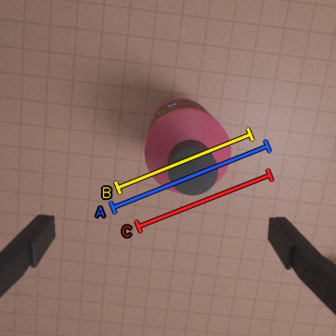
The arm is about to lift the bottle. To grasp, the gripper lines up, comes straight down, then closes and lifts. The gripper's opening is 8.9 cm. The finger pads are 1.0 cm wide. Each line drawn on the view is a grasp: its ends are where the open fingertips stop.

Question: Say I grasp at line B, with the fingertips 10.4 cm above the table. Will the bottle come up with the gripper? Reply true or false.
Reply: true
